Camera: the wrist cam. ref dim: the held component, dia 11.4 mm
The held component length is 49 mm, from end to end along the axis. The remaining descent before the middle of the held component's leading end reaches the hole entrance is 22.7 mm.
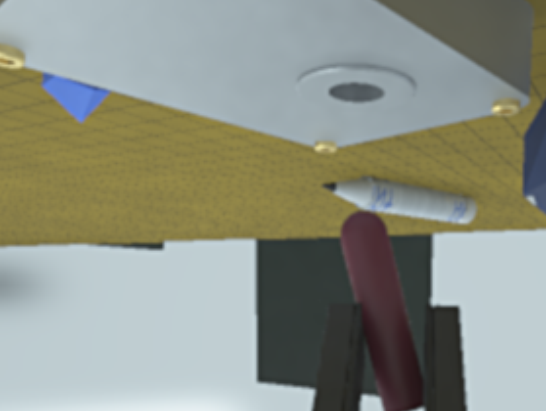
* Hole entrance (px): [356, 93]
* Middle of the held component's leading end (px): [358, 211]
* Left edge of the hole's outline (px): [328, 92]
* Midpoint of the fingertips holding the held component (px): [394, 331]
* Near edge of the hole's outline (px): [356, 82]
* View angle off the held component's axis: 80.8 degrees
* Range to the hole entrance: 12.5 cm
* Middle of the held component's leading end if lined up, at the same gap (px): [355, 203]
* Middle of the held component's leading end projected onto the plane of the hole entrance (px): [359, 111]
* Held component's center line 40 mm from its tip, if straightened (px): [356, 378]
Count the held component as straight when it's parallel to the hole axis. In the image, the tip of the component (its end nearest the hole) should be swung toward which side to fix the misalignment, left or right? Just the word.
right
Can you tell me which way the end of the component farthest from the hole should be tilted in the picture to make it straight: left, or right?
Left
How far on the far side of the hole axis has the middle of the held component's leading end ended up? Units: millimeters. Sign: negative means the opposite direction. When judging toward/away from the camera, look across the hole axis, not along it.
12.2
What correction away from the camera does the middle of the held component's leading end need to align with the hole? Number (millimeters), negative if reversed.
-12.2
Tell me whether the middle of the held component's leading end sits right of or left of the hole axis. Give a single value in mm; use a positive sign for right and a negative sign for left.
0.6
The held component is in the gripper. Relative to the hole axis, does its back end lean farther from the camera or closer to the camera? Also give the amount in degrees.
Closer, 2.1 degrees
